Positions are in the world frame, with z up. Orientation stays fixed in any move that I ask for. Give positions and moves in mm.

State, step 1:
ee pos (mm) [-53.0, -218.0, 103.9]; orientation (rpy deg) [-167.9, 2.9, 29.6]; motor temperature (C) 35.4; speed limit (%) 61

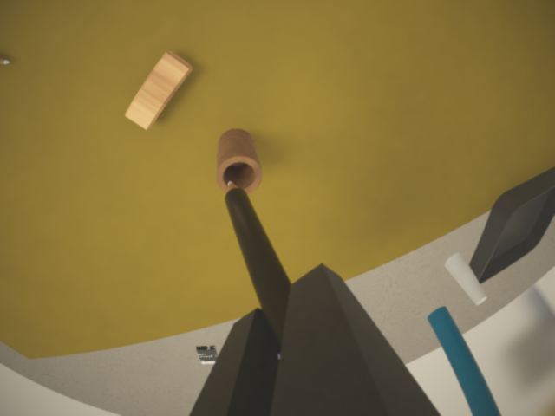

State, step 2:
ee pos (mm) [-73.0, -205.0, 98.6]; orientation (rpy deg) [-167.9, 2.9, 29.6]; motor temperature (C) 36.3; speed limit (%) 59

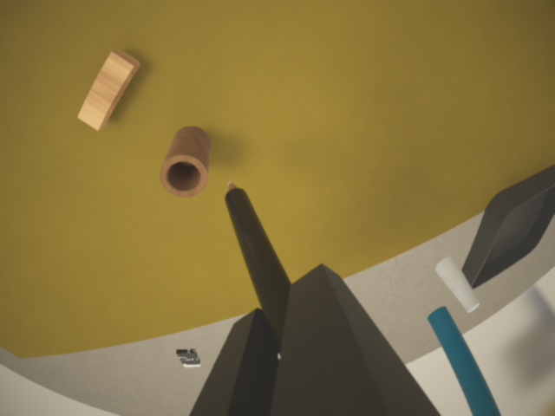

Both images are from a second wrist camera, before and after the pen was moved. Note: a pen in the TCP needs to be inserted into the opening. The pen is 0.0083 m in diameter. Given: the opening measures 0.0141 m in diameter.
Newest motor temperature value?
36.3 C
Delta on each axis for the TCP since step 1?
[-20.0, 13.0, -5.3]
